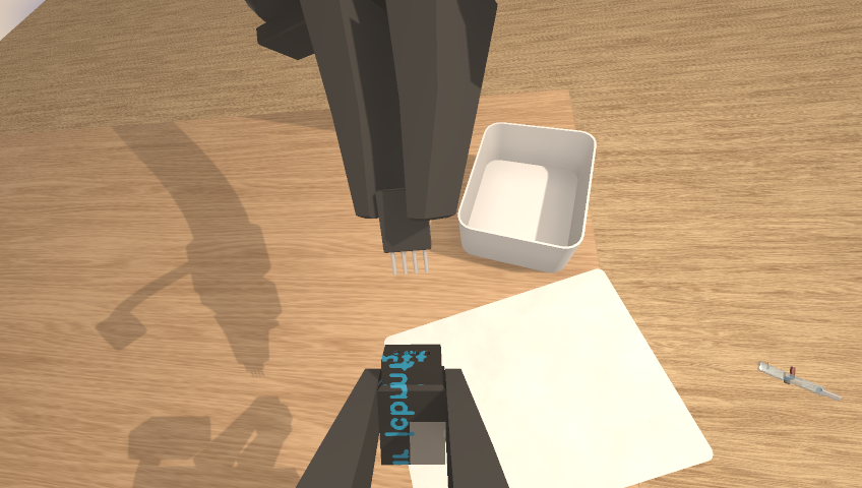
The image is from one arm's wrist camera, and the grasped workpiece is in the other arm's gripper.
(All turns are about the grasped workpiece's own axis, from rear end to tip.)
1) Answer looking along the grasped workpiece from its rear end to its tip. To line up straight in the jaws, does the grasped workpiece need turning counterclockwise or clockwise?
clockwise

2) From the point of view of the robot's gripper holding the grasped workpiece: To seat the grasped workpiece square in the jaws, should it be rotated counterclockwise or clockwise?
clockwise

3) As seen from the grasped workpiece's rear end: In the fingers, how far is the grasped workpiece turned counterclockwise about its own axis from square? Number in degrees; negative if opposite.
30
